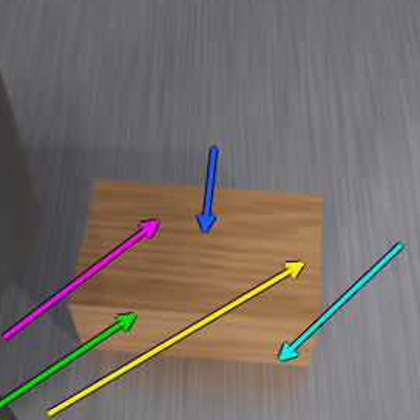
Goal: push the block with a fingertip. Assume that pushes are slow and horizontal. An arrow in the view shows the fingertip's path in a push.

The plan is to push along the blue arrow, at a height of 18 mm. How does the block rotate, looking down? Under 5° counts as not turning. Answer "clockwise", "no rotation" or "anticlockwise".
no rotation
